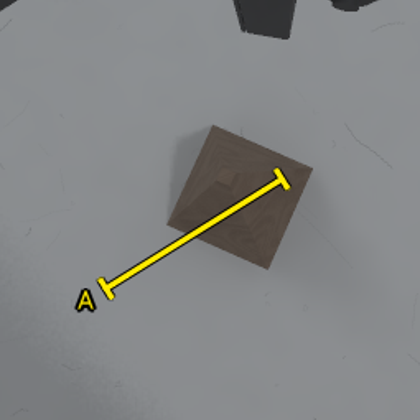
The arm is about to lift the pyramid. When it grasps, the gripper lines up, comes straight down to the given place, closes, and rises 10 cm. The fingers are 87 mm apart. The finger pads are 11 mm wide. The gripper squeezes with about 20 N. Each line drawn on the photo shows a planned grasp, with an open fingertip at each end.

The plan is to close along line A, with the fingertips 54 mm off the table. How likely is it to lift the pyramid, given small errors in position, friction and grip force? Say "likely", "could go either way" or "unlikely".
unlikely
